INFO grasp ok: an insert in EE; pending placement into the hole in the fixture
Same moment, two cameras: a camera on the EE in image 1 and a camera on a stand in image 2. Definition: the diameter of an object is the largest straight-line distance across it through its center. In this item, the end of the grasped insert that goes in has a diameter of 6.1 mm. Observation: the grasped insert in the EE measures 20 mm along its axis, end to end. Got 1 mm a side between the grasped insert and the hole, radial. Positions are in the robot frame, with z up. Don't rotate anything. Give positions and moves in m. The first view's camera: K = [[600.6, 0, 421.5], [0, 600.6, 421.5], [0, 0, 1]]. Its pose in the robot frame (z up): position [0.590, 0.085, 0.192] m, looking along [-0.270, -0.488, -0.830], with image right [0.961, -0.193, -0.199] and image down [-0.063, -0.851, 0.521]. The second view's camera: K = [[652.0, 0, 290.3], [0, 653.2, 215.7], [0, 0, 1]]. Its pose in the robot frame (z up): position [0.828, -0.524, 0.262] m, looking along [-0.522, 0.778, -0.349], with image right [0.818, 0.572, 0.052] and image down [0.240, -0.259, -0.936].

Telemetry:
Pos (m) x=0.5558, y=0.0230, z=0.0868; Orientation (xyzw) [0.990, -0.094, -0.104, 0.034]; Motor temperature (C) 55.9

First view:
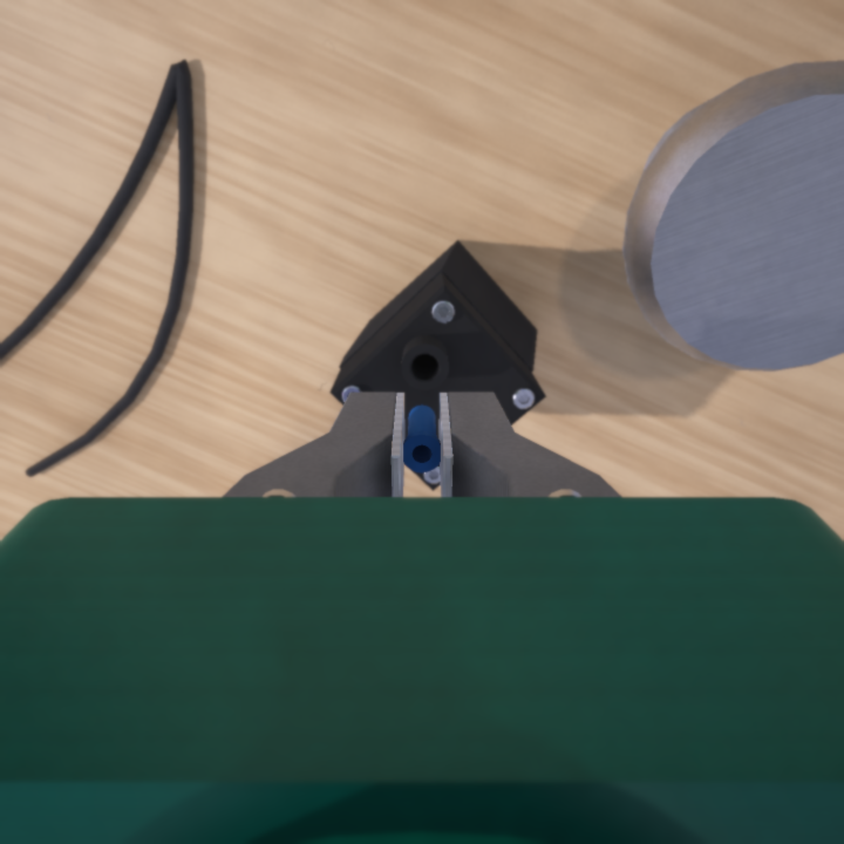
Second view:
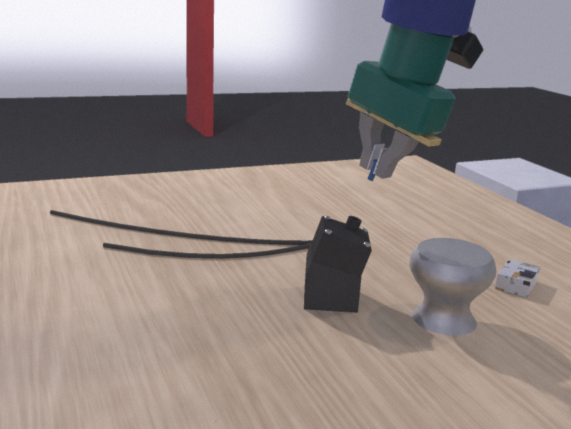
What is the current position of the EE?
x=0.5558, y=0.0230, z=0.0868
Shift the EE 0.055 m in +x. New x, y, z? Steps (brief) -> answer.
Now at x=0.5558, y=0.0230, z=0.0868
Move by x=0.0550, y=0.0000, z=0.0000
x: 0.5558 + 0.0550 = 0.6108
y: 0.0230 + 0.0000 = 0.0230
z: 0.0868 + 0.0000 = 0.0868
=> x=0.6108, y=0.0230, z=0.0868
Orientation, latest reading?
[0.990, -0.094, -0.104, 0.034]
